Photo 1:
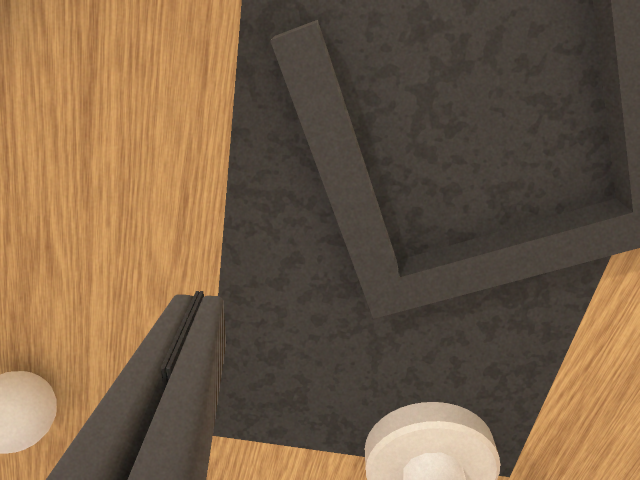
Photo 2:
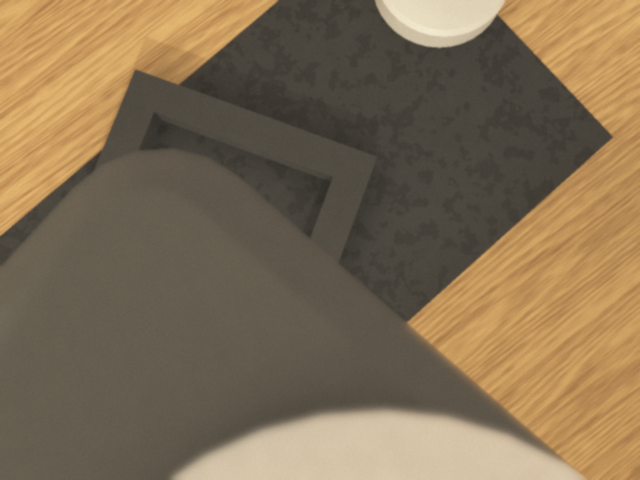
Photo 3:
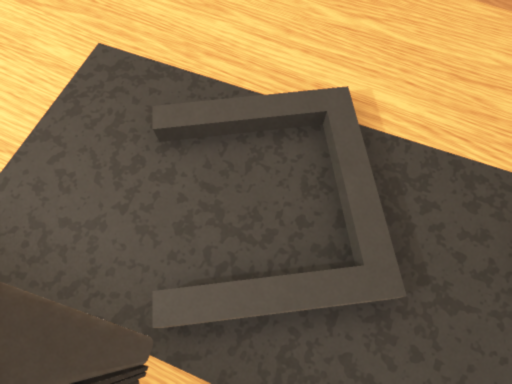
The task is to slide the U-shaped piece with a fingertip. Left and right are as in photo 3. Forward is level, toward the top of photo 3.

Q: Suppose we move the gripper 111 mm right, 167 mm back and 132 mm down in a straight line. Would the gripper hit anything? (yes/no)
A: no
